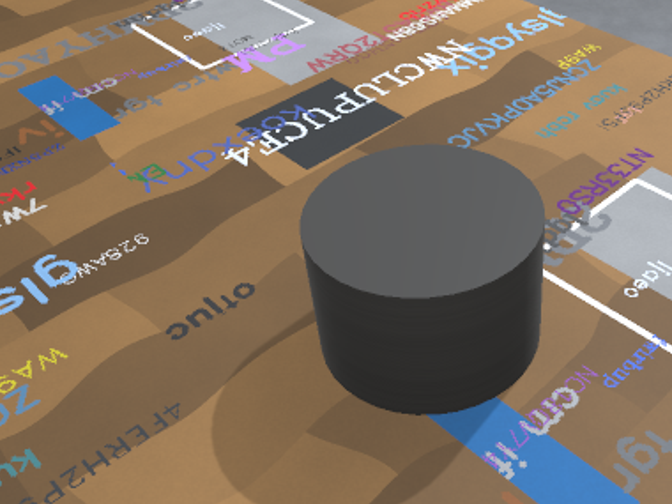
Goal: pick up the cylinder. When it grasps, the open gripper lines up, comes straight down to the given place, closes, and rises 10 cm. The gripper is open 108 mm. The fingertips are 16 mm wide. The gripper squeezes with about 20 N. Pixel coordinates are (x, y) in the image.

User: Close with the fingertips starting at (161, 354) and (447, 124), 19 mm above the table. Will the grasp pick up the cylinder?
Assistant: No
